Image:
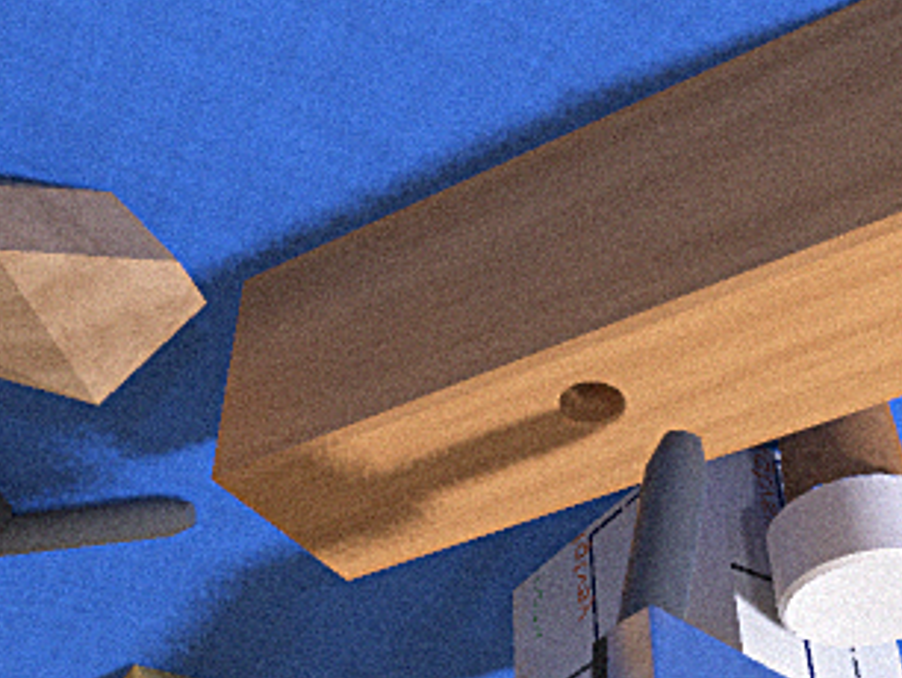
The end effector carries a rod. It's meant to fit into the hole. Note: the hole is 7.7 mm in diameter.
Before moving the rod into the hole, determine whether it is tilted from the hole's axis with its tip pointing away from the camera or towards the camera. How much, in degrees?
Towards, 13°
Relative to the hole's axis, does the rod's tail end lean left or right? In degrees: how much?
Left, 15°
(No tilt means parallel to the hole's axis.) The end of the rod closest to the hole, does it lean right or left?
It leans right.
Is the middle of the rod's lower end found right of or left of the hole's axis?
Right
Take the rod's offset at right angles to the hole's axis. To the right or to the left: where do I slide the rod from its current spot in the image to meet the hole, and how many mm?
To the left, 10.4 mm
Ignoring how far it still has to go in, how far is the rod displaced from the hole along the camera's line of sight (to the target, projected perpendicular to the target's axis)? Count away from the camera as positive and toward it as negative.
-1.3 mm
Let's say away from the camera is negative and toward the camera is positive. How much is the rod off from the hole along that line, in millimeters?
+1.3 mm
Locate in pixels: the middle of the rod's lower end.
[682, 438]
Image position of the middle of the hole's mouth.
[590, 405]
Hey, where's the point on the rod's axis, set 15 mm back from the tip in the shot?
[661, 560]
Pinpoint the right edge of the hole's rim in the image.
[621, 402]
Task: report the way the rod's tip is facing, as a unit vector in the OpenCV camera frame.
[0.18, -0.92, 0.34]
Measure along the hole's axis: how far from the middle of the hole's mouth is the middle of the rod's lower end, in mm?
7.4 mm
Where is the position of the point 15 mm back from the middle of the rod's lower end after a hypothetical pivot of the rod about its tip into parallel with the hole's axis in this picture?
[696, 547]
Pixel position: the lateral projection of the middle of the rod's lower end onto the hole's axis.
[593, 454]
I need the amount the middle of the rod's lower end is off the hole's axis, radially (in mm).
10.5 mm
